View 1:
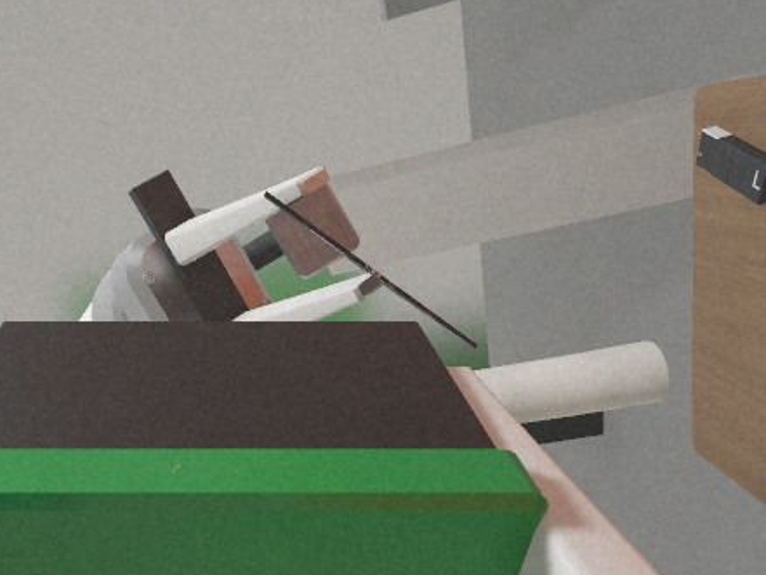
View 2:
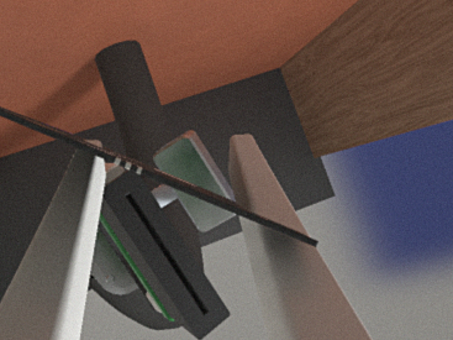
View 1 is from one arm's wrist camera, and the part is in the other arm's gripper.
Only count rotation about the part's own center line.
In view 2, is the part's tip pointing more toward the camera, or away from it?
away

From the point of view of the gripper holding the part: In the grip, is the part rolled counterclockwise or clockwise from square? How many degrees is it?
clockwise, 25°

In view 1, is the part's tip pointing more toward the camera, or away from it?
toward
